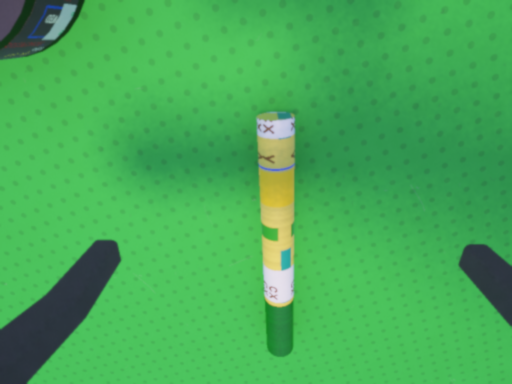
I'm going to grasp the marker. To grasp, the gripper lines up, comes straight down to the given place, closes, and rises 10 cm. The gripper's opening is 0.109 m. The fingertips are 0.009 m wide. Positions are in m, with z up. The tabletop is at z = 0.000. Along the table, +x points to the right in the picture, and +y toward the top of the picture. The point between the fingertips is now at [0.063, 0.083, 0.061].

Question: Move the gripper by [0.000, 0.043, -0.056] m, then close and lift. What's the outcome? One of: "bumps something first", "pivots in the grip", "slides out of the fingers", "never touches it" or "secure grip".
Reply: never touches it

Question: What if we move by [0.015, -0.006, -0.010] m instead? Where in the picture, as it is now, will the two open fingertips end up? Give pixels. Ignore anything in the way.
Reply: [176, 248] and [483, 252]
